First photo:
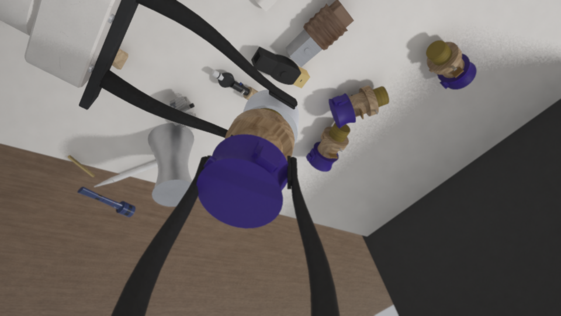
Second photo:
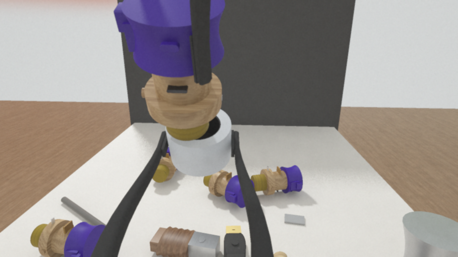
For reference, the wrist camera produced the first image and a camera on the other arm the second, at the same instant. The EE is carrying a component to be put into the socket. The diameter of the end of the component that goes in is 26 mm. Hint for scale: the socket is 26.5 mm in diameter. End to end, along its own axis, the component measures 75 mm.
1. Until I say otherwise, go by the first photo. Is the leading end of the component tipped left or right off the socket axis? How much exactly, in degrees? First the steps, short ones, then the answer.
Leading end at (267, 125)
50 mm back along its center line: (250, 167)
If it were straight, that would be at (257, 169)
The difference has a component of 7.0 px left
At about 1.83 px/mm, that's 7.0 / 1.83 = 3.8 mm
Its rear end leans asin(3.8 / 50) = 4° that way, so its leading end points right
Final answer: Right, 4 deg

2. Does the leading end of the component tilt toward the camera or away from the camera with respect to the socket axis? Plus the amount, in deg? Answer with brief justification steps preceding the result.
Leading end at (267, 125)
50 mm back along its center line: (250, 167)
If it were straight, that would be at (257, 169)
The difference has a component of 0.2 px toward the camera
At about 1.47 px/mm, that's 0.2 / 1.47 = 0.1 mm
Its rear end leans asin(0.1 / 50) = 0° that way
Final answer: 0 deg

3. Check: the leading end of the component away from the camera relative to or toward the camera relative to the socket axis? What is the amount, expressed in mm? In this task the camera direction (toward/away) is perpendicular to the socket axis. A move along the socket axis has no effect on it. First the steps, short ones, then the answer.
The first photo: leading end at (267, 125), socket at (267, 132)
The second photo: leading end at (187, 125), socket at (198, 124)
Let g be the gap along the axis, d the offset away from the first photo's camera, and s the offset to the right in the first photo
s ≈ -1.3 mm
In the first photo it looks -5.0 mm out along the axis: 0.51 g + 0.86 d = -5.0
In the second photo it looks -0.2 mm out along the axis: 0.76 g + 0.17 d + 0.63 s = -0.2
Solving: g = 2.4 mm, d = -7.3 mm
Final answer: Toward, 7.3 mm
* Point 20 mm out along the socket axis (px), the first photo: (264, 148)
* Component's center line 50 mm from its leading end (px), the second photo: (179, 54)
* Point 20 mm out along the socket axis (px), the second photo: (196, 98)
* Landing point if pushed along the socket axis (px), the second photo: (188, 128)
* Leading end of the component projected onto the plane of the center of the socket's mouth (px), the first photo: (267, 123)
